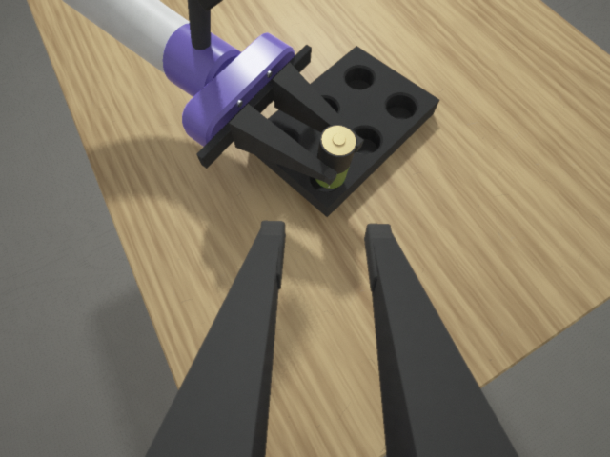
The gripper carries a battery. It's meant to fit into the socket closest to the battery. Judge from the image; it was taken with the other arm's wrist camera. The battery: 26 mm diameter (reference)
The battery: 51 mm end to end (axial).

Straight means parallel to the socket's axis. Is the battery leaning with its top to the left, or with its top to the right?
Top to the right
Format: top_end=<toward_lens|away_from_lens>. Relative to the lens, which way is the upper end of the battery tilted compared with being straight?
top_end=toward_lens
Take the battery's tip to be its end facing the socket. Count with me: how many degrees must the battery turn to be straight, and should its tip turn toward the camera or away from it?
3 degrees, toward the camera.
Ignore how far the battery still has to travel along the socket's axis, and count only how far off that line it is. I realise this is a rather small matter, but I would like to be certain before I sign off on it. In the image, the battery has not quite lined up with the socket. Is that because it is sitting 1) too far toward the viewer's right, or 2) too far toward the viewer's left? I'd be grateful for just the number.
1
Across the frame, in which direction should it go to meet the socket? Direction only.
left
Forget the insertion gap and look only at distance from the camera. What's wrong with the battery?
Too close to the camera.
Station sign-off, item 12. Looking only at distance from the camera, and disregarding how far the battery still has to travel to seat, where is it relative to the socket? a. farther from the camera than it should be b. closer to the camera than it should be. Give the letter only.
b
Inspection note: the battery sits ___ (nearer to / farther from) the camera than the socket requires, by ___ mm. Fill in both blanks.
Nearer to, 3.7 mm
